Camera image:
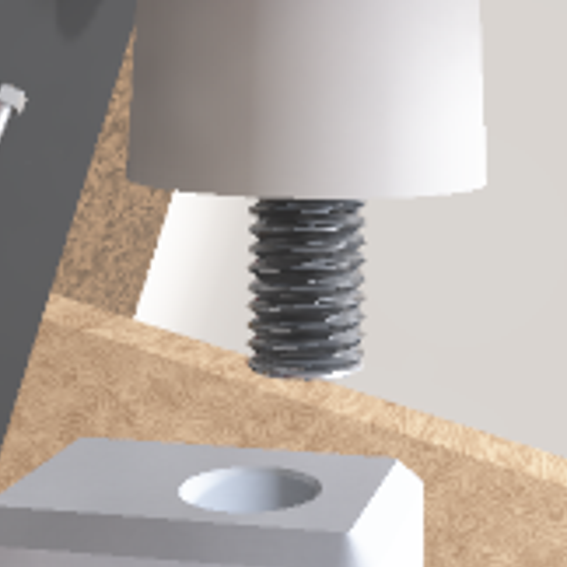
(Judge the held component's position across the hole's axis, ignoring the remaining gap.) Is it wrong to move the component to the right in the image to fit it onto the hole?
Yes
